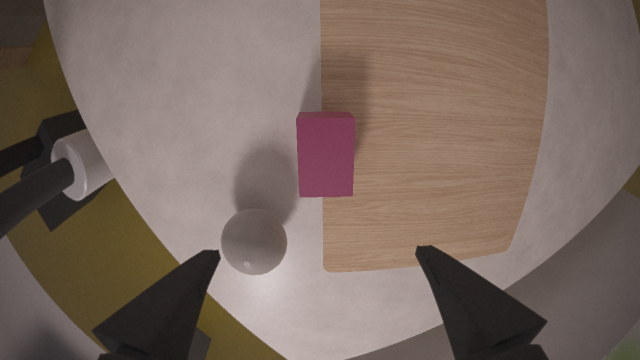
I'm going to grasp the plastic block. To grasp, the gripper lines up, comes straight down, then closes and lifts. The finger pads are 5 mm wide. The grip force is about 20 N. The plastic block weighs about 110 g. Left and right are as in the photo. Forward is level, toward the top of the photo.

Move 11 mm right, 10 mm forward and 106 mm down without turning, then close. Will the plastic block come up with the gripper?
No.

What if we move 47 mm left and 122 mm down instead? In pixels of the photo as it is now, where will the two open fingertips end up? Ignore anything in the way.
[215, 164] and [311, 161]

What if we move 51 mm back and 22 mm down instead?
[248, 294] and [387, 292]

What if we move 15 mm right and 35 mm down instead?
[266, 215] and [420, 210]

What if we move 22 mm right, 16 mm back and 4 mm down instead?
[274, 275] and [445, 265]
